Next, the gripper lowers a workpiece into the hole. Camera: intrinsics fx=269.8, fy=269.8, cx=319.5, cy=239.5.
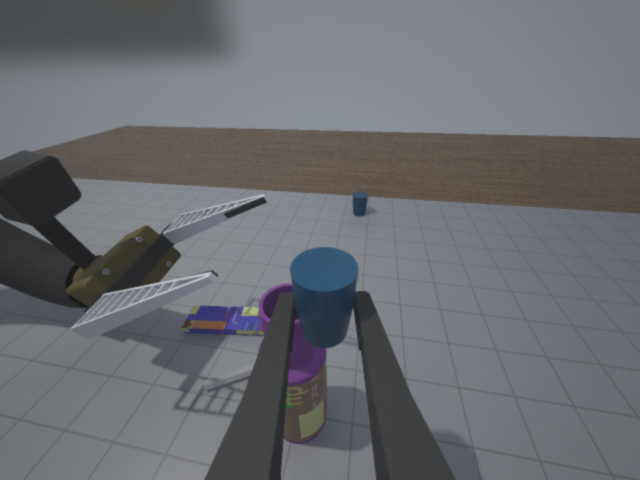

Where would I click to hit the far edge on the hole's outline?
[286, 285]

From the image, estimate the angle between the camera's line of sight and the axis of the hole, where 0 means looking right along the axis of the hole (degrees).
43

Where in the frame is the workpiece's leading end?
[324, 327]

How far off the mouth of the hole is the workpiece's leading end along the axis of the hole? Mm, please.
4 mm

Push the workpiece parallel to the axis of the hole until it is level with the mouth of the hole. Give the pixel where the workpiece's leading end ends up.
[324, 333]

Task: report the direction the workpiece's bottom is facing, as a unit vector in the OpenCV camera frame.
[0.02, 0.83, 0.56]

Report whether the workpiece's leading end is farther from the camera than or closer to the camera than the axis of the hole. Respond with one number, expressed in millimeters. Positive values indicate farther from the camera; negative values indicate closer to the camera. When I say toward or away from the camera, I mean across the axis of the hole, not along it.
-22

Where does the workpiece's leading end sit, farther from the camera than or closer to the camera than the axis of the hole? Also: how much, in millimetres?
22 mm closer

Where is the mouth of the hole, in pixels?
[286, 302]

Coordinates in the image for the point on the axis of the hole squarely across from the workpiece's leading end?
[286, 297]
